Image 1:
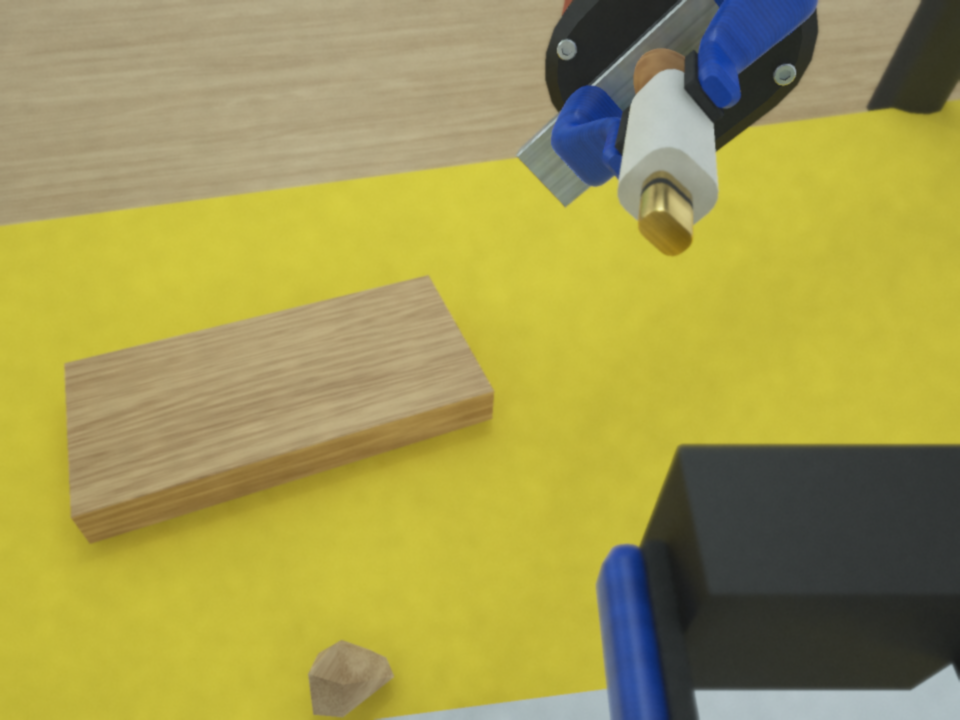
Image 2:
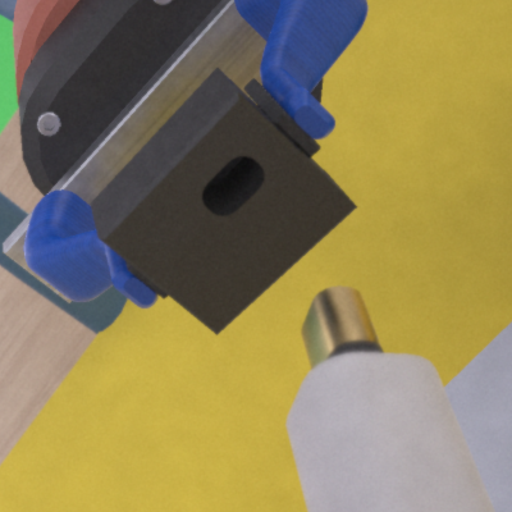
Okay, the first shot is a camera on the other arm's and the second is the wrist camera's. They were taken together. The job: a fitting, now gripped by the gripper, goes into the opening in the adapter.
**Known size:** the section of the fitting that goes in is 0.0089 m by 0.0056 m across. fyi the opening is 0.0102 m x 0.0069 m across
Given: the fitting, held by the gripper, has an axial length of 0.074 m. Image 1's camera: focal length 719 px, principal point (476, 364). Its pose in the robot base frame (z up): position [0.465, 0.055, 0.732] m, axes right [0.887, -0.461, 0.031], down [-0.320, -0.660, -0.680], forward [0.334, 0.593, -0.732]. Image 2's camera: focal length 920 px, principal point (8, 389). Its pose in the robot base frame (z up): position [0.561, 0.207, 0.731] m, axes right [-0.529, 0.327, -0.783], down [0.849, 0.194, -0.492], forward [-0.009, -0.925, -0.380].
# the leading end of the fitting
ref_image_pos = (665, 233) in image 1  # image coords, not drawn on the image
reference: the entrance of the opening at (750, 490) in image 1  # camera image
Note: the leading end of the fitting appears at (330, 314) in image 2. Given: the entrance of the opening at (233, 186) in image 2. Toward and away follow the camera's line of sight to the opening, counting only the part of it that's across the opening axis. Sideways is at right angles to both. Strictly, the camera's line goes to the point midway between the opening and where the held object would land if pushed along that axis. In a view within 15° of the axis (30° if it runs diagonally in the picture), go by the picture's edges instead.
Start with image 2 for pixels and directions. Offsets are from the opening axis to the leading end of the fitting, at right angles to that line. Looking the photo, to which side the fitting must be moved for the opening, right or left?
Left

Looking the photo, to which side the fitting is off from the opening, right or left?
Right

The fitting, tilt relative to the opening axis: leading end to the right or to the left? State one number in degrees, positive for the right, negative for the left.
1

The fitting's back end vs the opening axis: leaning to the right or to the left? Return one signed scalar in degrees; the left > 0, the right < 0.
1

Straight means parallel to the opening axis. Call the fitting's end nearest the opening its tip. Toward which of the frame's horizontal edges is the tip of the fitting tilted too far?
Toward the top edge

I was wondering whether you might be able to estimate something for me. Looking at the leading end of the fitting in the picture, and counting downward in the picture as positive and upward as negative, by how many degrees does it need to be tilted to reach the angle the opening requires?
+16°

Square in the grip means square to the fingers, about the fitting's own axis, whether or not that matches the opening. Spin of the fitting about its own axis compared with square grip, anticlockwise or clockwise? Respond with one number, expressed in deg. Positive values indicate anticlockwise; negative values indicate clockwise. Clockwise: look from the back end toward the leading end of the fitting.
-5

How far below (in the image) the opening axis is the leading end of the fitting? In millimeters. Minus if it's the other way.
-1.2

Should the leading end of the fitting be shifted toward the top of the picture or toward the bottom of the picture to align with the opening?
Down

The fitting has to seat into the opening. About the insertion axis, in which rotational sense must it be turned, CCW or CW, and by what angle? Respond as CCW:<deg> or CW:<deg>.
CW:37
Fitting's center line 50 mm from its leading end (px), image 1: (670, 112)
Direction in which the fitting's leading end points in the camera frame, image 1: [-0.22, 0.63, -0.75]
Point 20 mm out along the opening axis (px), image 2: (264, 237)
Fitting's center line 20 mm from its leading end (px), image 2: (375, 452)
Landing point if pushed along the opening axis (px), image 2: (243, 179)
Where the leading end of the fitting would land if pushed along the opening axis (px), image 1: (732, 492)
